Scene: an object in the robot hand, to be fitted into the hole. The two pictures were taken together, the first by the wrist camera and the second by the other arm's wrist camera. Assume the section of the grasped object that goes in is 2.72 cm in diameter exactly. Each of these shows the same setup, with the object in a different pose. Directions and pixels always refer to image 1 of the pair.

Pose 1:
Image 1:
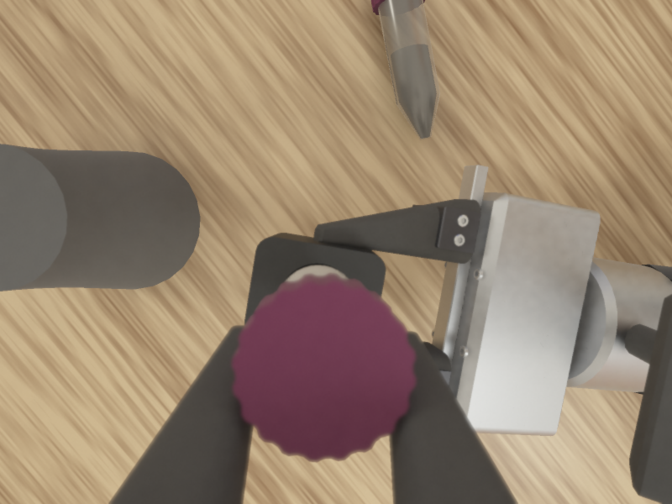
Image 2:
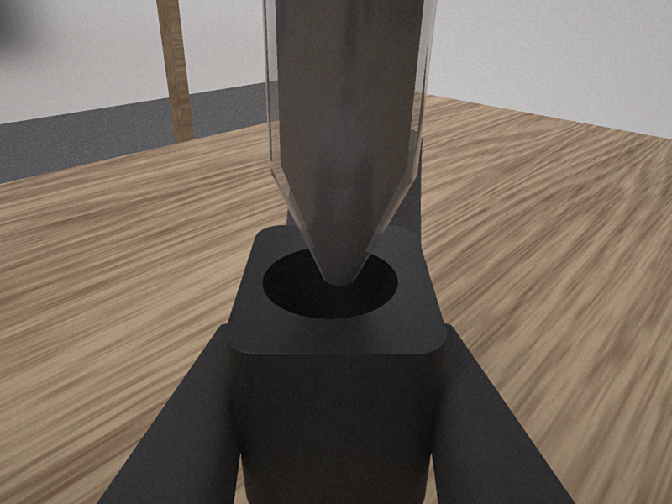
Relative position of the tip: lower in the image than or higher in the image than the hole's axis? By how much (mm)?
1.9 mm higher

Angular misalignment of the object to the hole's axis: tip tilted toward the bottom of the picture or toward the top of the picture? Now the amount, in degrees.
1 degree down
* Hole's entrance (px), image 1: x=316, y=300
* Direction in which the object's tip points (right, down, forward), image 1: [-0.05, -0.06, 1.00]

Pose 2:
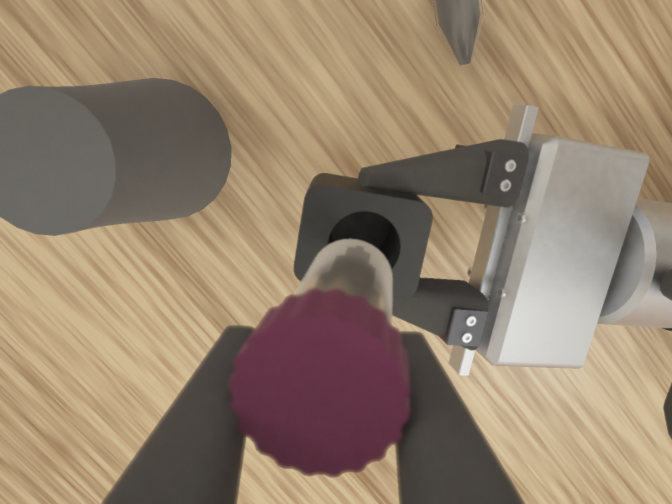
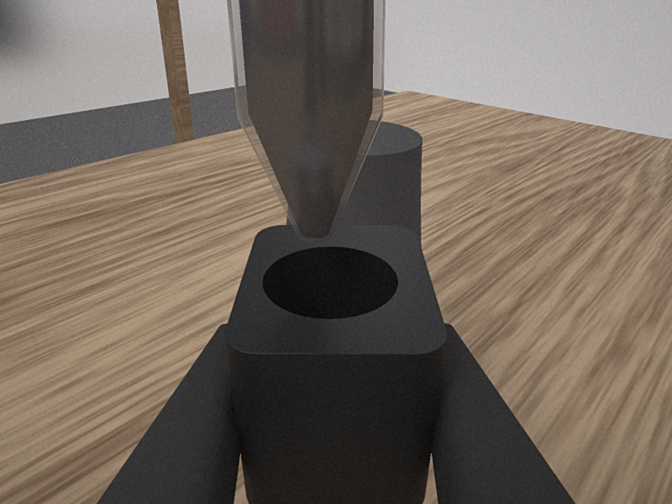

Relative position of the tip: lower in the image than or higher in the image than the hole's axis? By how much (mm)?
2.6 mm lower

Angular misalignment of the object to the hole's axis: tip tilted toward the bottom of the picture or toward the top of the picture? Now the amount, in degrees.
0 degrees
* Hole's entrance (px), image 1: x=363, y=247
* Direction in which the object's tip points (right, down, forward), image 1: [0.11, -0.25, 0.96]
